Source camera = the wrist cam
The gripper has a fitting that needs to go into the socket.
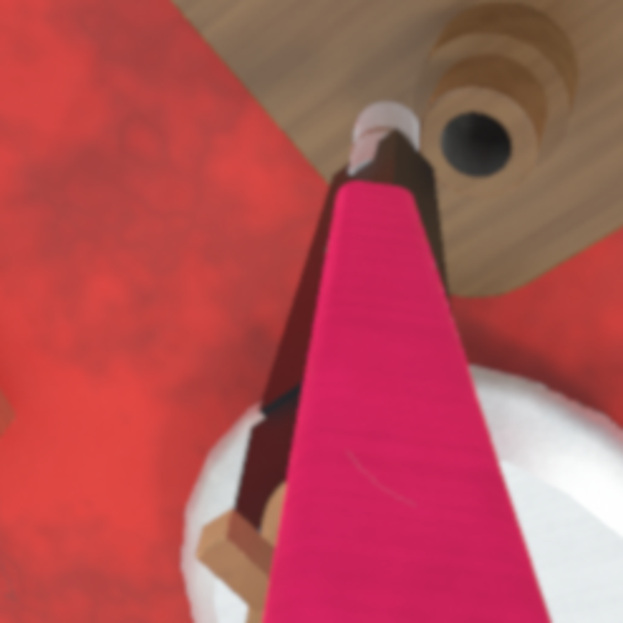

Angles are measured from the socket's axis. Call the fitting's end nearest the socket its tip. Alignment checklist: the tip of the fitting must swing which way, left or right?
right

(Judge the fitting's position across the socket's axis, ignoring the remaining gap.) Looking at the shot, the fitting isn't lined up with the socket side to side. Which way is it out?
Left

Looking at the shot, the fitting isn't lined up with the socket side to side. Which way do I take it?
Right

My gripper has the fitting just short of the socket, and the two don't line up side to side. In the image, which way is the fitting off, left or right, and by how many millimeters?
Left, 7.6 mm
